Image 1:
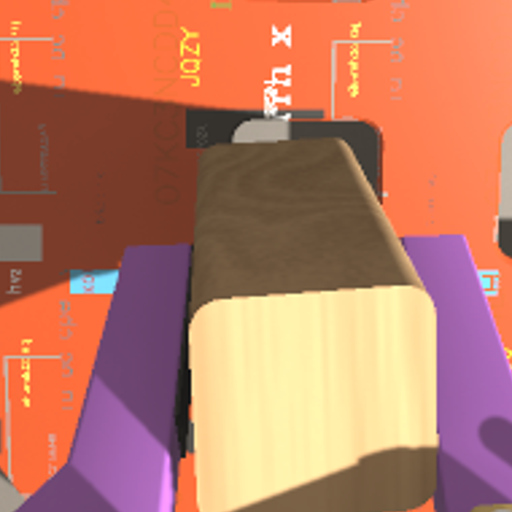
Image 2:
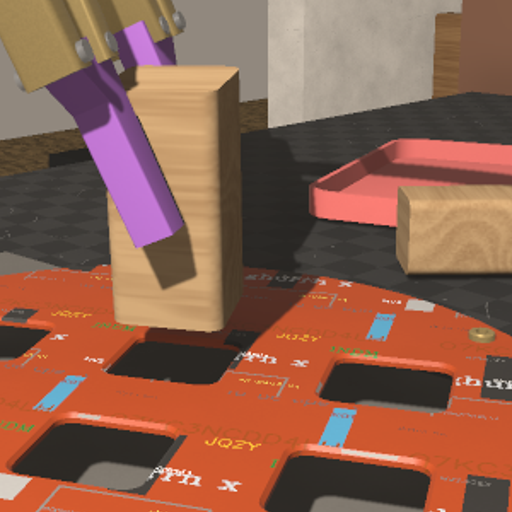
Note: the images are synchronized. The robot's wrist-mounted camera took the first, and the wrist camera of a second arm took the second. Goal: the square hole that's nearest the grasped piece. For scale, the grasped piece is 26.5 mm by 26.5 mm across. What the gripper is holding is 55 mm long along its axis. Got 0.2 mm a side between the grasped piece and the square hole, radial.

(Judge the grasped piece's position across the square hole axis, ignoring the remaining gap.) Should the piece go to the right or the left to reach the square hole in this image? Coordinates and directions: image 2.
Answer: The left

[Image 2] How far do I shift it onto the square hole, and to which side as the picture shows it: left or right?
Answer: 2 mm to the left

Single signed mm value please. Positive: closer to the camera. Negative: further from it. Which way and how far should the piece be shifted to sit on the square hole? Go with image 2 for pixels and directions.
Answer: 5

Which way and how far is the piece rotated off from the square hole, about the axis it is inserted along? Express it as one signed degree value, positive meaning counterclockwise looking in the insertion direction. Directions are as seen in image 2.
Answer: +2.4°

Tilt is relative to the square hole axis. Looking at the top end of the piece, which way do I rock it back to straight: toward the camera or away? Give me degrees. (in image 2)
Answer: Away from the camera, 4.7°
